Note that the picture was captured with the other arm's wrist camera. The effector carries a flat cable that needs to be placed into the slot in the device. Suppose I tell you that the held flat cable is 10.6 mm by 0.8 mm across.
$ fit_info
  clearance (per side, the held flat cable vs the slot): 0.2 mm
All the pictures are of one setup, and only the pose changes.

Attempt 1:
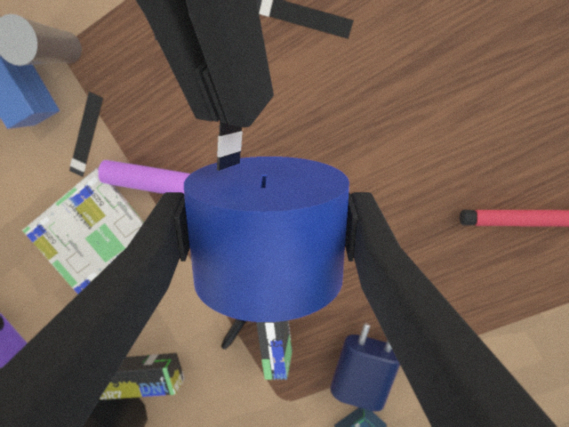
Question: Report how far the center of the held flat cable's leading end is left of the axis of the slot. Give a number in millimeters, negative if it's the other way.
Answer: 10.1
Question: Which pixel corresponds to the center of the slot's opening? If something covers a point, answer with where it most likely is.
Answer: (263, 181)
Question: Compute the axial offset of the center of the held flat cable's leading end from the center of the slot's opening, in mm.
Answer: 3.9 mm

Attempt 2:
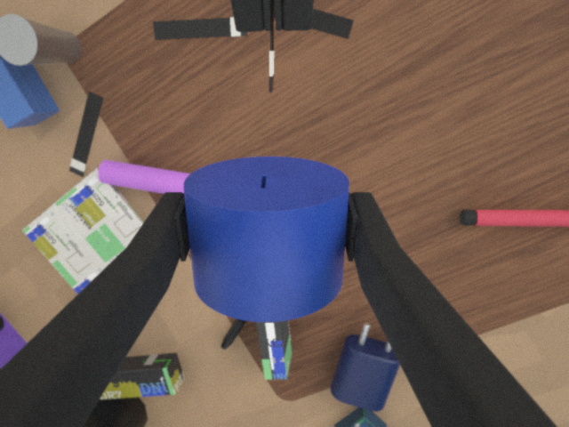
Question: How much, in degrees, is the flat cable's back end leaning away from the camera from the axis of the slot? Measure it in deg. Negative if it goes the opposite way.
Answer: 1
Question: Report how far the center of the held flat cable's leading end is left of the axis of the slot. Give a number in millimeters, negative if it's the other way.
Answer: -2.7
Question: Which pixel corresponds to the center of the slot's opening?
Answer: (263, 181)
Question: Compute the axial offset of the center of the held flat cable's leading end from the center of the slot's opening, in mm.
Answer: 26.0 mm
